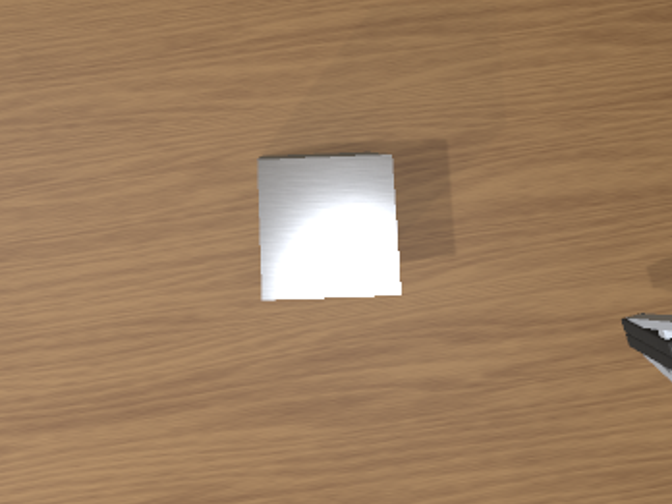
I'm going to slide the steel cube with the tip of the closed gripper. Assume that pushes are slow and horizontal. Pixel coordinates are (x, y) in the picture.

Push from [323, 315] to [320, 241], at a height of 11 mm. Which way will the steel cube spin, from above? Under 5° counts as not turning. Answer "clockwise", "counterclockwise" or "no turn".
no turn
